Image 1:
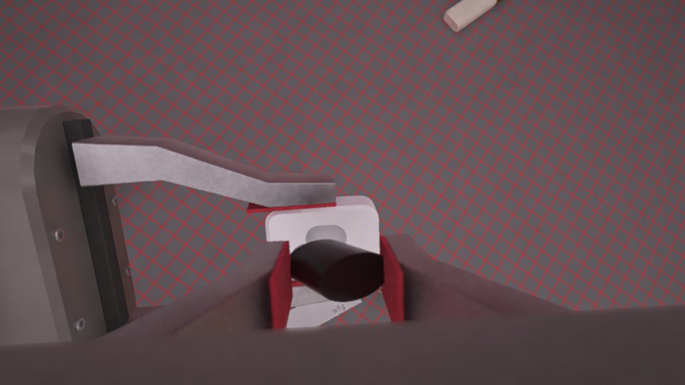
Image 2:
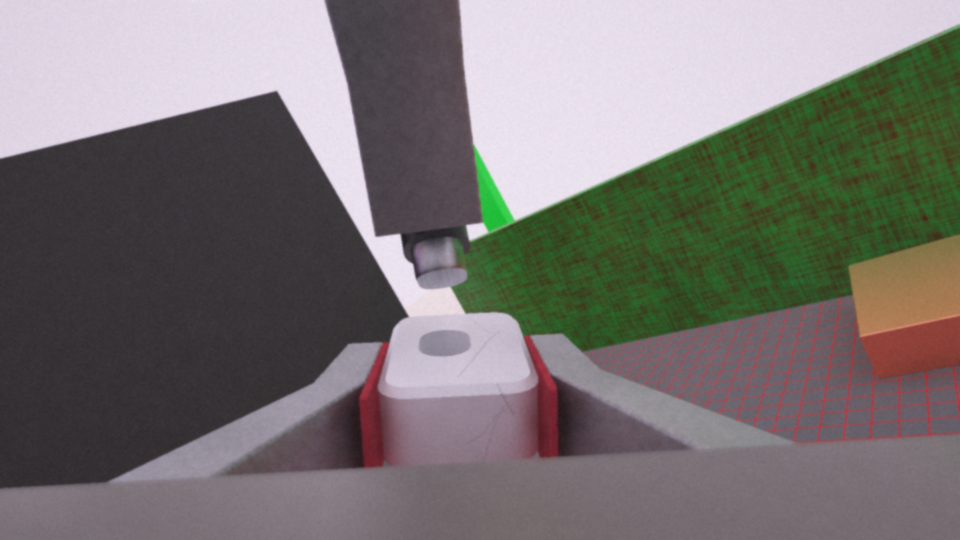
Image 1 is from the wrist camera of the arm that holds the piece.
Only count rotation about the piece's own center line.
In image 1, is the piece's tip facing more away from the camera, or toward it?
Away
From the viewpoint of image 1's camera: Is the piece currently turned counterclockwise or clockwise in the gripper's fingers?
Counterclockwise
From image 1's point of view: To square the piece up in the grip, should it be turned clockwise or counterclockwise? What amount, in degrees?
Clockwise, 2°
